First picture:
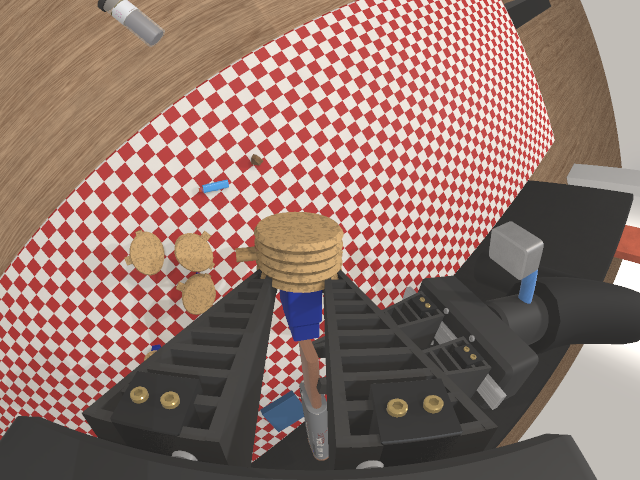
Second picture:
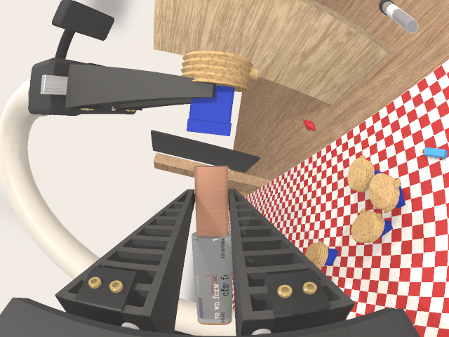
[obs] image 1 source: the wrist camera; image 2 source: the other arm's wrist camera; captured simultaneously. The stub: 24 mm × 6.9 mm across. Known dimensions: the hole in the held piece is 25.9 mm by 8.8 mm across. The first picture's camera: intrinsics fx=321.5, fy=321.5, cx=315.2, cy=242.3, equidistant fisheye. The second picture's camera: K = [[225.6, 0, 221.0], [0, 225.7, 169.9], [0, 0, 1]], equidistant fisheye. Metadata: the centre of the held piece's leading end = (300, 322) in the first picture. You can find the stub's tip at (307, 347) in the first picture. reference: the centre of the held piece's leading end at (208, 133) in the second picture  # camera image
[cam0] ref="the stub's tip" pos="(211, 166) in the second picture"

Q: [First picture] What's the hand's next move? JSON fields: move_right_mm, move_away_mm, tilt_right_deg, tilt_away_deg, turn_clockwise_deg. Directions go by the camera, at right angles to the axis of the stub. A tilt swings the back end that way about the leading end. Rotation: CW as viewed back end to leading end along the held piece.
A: {"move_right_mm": 2.8, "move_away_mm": 2.2, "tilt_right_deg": -4, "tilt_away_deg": -8, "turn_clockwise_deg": -2}

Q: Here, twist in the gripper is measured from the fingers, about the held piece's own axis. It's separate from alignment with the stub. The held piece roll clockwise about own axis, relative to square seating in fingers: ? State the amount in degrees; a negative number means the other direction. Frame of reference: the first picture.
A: -15

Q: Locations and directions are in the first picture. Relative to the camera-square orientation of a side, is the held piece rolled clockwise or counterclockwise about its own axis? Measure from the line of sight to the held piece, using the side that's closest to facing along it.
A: counterclockwise
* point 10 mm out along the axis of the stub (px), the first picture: (306, 336)
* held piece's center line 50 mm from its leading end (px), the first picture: (298, 233)
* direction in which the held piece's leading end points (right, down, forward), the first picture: [0.00, 0.93, 0.37]
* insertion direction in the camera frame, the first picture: [0.05, 0.86, 0.50]
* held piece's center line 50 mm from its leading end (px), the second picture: (217, 63)
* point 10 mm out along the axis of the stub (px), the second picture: (211, 152)
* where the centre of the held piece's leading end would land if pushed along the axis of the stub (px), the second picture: (209, 165)
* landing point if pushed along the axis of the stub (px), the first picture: (303, 351)

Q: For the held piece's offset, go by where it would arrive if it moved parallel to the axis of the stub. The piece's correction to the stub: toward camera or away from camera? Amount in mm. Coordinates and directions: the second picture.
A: Toward camera, 3.3 mm.
